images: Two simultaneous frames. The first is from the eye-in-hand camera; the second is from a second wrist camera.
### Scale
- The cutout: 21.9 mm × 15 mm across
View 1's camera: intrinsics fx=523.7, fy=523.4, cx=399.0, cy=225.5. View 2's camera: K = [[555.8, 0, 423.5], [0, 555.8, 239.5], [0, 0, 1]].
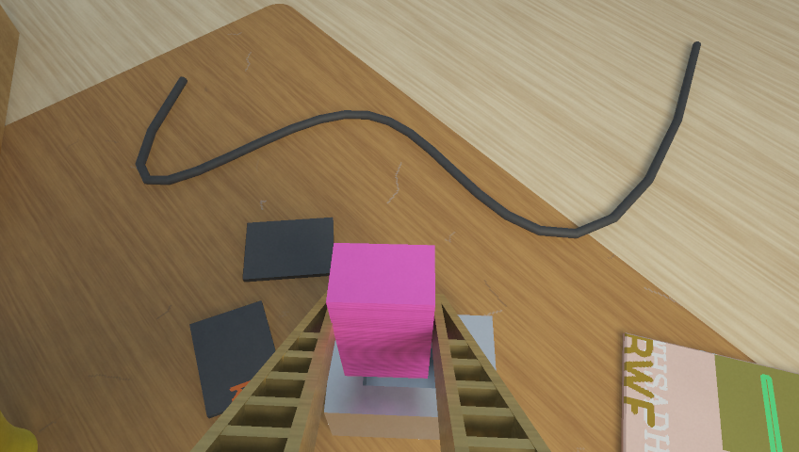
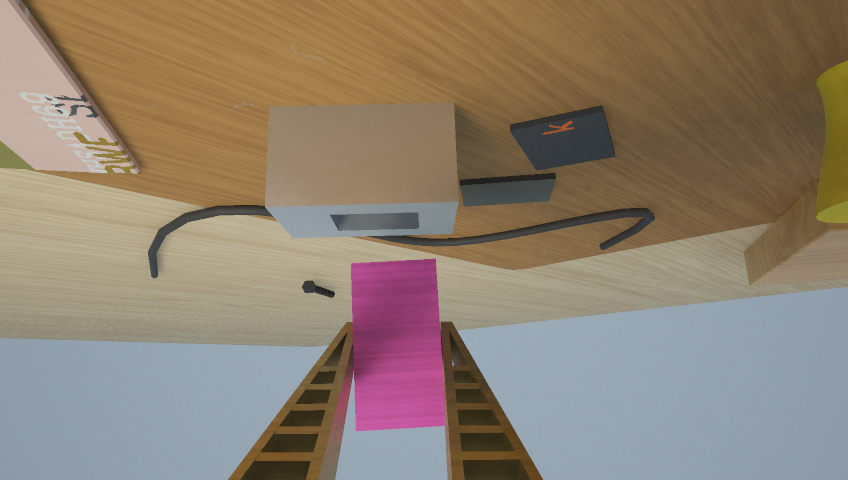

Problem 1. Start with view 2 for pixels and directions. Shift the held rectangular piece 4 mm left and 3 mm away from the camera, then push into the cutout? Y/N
Yes. It's already straight, so go ahead.
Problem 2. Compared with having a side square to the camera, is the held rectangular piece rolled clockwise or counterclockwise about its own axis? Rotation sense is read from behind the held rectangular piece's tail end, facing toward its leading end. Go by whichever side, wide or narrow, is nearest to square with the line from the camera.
Counterclockwise
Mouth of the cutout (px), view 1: [404, 359]
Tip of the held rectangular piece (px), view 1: [387, 351]
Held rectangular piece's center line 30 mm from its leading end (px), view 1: [383, 293]
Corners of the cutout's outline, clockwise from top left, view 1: [366, 332], [444, 335], [445, 388], [362, 385]
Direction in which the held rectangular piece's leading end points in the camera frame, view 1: [0.01, 0.59, 0.81]
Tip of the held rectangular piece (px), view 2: [394, 265]
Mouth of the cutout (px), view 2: [376, 222]
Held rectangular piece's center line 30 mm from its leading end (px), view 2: [400, 389]
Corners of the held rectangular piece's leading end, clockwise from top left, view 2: [350, 263], [435, 258], [434, 267], [357, 272]
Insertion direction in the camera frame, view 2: [-0.03, -0.97, 0.25]
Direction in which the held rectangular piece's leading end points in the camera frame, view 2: [-0.06, -0.98, 0.21]
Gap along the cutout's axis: 12 mm
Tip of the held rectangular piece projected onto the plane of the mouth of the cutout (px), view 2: [393, 218]
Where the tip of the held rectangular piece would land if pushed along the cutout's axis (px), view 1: [387, 367]
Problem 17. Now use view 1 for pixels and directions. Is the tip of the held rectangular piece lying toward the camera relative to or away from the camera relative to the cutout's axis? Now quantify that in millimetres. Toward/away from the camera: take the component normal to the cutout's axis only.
Toward, 2 mm
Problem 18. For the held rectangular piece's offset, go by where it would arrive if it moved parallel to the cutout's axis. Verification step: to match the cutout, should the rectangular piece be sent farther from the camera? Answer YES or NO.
YES
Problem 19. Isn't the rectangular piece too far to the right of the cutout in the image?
No
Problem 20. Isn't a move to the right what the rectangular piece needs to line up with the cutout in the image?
Yes
